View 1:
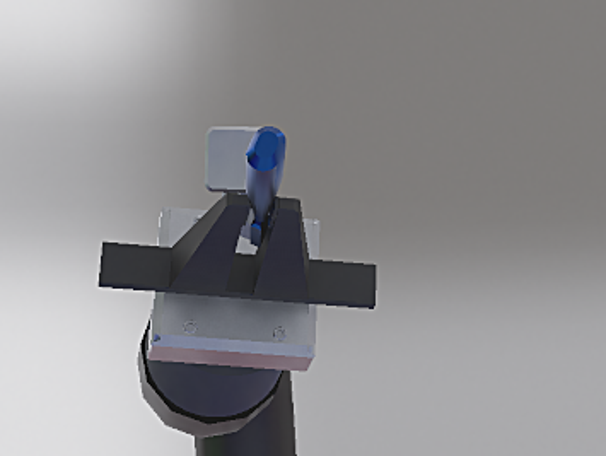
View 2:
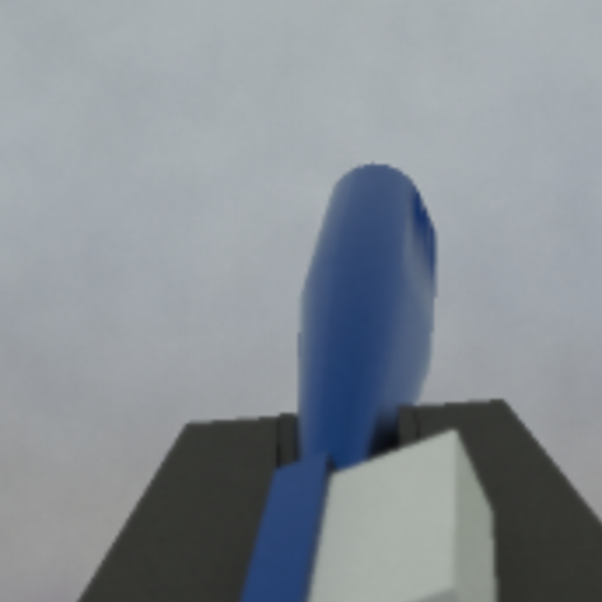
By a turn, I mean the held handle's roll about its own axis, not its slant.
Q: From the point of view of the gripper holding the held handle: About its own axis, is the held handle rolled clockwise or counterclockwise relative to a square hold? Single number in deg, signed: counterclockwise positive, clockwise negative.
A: 20
